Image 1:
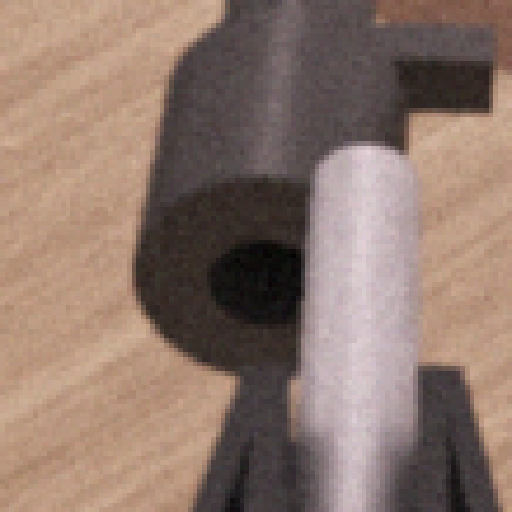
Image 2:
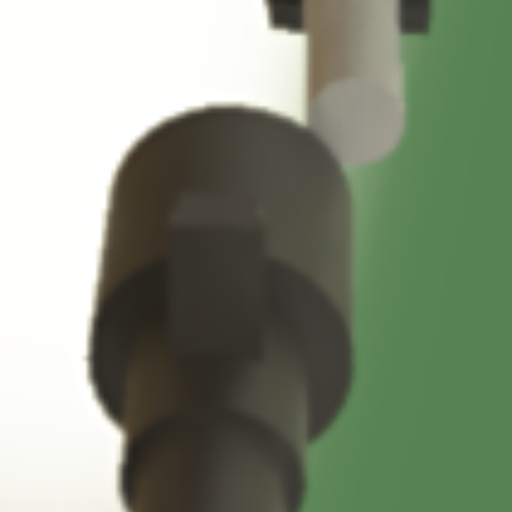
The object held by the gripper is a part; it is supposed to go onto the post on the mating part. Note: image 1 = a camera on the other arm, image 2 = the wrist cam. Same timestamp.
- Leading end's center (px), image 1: (264, 284)
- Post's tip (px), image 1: (366, 188)
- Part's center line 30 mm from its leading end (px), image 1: (295, 48)
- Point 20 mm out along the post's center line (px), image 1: (373, 24)
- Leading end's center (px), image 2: (229, 211)
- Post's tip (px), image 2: (355, 122)
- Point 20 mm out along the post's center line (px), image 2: (360, 268)
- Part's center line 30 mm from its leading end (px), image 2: (214, 438)
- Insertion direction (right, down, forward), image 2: [0.02, -0.64, 0.77]
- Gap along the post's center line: 1.1 mm
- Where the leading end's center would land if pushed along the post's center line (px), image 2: (229, 203)
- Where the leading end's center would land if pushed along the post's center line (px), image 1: (264, 293)
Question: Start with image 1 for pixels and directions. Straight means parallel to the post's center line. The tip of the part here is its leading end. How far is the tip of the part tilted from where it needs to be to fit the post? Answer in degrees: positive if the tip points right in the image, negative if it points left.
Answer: -2°
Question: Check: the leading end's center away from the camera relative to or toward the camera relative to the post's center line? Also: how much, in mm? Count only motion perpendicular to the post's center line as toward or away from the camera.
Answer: Away, 10.0 mm
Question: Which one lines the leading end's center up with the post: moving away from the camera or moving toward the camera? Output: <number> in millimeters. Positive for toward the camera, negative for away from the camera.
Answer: 10.0
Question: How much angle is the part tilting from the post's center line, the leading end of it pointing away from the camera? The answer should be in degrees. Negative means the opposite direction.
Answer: -1
